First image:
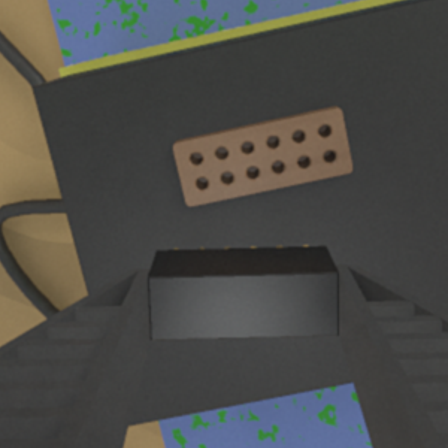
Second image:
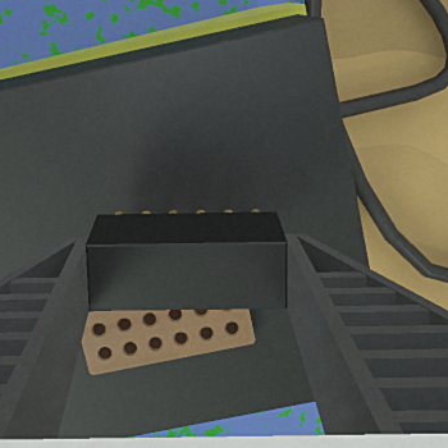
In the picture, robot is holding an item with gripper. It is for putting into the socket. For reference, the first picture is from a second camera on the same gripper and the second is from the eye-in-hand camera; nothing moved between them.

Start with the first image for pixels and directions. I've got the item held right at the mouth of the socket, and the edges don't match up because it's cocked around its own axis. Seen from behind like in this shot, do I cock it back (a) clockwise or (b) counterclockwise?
b
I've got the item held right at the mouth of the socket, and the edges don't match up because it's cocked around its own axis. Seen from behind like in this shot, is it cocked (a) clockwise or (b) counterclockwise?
a
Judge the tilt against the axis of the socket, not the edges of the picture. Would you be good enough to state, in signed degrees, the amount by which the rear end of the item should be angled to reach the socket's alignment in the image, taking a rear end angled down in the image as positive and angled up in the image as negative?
+2°
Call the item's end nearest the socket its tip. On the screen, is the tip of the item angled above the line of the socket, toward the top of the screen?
No
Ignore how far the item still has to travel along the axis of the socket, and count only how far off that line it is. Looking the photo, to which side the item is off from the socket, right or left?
Left
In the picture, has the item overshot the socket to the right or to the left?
It has overshot to the left.
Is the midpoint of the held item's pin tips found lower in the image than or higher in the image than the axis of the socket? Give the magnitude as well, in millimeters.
lower, 20.9 mm
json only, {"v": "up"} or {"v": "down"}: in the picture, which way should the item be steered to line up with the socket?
{"v": "up"}
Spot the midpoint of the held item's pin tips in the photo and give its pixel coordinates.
[241, 263]
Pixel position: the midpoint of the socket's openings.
[262, 158]
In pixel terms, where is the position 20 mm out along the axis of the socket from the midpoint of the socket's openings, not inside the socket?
[267, 180]
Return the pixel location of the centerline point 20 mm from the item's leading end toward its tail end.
[243, 299]
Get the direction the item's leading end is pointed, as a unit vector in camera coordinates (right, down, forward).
[0.00, -0.17, 0.99]
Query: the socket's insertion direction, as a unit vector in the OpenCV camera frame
[0.02, -0.20, 0.98]
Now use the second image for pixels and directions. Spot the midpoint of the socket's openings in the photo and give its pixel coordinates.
[165, 329]
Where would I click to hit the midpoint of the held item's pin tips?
[187, 228]
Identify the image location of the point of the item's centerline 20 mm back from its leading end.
[186, 268]
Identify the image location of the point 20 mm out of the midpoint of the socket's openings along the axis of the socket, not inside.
[162, 380]
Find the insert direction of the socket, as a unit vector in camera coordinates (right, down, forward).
[0.02, -0.17, 0.98]
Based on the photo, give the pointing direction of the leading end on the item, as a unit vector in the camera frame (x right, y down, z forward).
[0.03, -0.20, 0.98]
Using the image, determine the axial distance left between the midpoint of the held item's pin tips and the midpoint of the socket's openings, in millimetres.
1.6 mm
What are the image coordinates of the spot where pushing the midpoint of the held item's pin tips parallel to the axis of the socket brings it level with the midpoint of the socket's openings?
[187, 225]
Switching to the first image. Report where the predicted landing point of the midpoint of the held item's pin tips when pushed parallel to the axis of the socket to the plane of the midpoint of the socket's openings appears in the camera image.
[241, 261]
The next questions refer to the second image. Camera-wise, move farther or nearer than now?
Farther
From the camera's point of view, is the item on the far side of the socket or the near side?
The near side
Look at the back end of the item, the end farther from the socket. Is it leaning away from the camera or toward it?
Away
